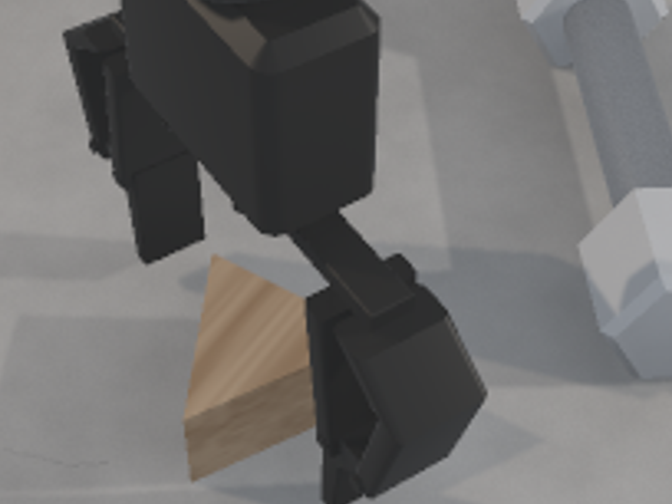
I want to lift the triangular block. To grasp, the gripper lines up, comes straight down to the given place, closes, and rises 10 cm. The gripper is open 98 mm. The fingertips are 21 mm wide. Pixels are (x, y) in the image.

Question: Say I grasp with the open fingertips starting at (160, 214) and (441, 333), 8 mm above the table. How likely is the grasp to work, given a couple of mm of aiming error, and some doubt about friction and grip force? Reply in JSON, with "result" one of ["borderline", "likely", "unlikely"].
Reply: {"result": "unlikely"}
